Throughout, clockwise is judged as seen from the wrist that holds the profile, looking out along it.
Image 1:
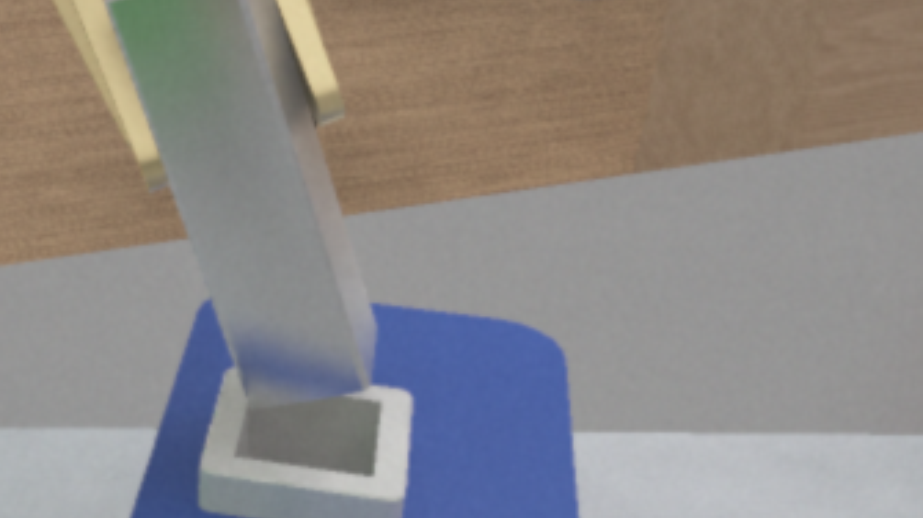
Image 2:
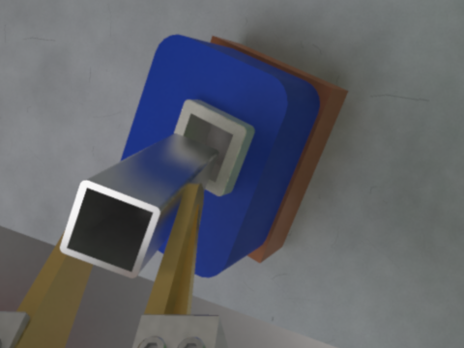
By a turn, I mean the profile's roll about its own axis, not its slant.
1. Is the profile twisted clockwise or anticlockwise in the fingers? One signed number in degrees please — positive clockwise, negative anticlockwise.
21
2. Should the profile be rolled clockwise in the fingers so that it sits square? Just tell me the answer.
no
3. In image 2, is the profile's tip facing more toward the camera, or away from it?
away
